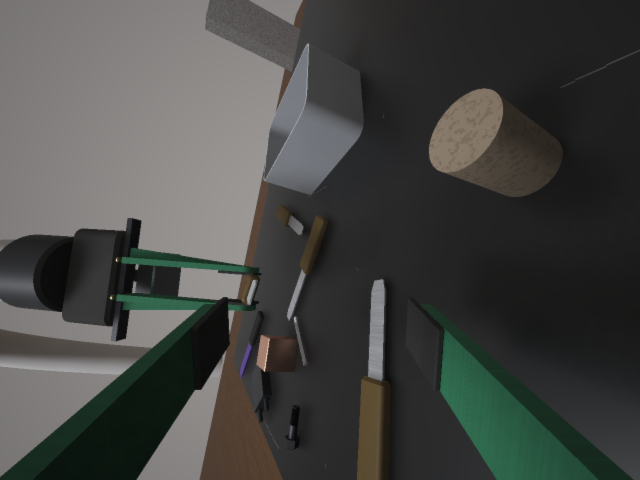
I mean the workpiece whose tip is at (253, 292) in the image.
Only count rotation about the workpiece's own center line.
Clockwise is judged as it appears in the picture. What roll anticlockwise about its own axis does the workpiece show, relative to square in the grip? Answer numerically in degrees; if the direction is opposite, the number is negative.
-13

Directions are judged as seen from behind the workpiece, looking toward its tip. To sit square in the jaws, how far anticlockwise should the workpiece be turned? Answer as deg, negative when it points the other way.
-13

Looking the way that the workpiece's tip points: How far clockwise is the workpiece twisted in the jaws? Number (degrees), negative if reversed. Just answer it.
-13
